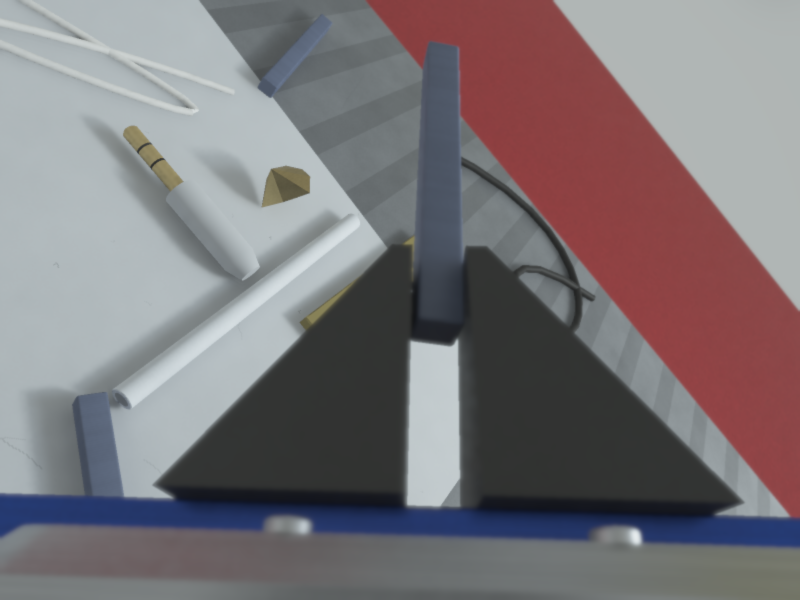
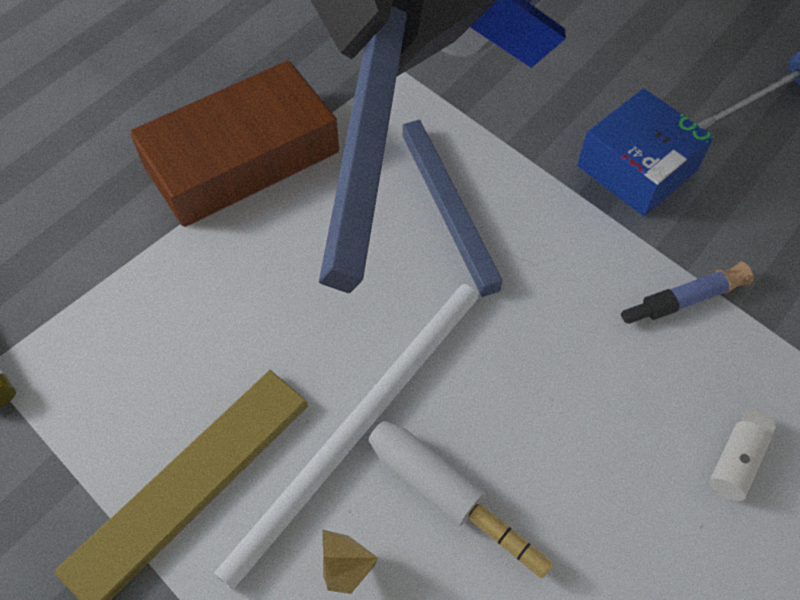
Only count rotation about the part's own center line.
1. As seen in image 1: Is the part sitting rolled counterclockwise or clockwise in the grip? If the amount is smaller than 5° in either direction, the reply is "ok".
Clockwise
